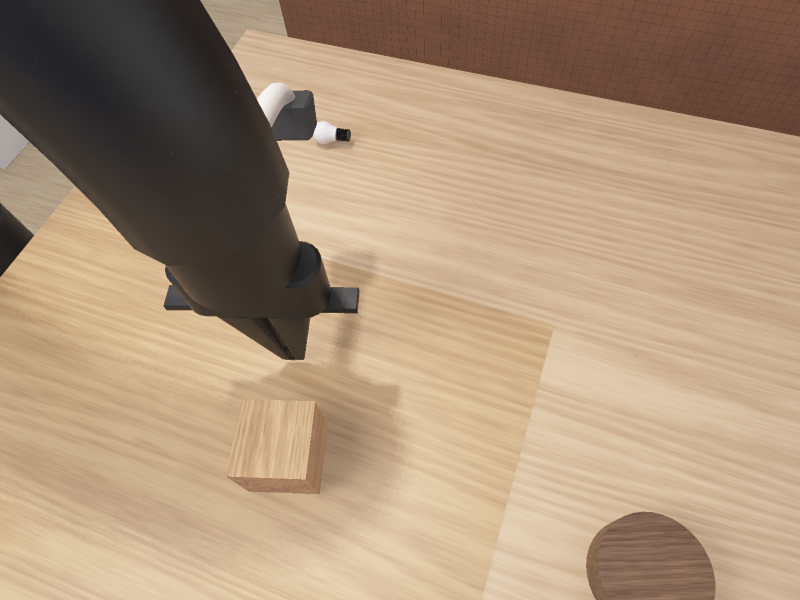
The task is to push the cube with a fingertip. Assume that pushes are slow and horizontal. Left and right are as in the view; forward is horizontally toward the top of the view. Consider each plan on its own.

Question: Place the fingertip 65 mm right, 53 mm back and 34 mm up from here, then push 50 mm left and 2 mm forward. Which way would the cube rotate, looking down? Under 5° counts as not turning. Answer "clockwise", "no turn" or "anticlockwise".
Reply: anticlockwise

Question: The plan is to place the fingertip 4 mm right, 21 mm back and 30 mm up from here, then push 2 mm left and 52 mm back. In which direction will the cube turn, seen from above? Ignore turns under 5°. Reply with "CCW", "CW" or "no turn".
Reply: no turn

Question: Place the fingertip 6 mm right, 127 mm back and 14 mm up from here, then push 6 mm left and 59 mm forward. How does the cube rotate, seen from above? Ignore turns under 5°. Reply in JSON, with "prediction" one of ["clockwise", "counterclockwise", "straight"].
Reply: {"prediction": "straight"}

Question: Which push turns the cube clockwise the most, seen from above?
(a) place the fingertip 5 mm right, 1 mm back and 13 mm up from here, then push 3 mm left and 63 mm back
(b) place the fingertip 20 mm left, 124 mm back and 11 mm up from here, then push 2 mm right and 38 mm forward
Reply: (b)

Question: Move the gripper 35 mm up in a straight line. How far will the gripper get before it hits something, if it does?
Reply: All the way

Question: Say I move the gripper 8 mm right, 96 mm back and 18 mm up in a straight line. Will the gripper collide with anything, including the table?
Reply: Yes.

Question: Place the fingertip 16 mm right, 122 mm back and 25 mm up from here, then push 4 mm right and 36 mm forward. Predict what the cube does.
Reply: It slides, and turns counterclockwise by about 10° (seen from above).

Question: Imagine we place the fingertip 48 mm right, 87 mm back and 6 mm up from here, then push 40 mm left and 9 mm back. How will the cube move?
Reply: It slides, and turns clockwise by about 45° (seen from above).

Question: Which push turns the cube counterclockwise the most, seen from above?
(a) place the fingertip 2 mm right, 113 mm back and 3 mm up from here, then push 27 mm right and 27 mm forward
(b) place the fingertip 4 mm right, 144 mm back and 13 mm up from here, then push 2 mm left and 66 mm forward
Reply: (a)

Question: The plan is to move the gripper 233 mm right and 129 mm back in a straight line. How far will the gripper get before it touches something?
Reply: About 232 mm

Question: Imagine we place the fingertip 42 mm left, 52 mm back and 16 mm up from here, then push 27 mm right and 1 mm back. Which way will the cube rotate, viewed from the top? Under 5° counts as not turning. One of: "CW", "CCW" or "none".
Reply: CW

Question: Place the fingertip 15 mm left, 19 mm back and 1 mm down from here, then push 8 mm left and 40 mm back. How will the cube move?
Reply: It slides, and turns counterclockwise by about 20° (seen from above).
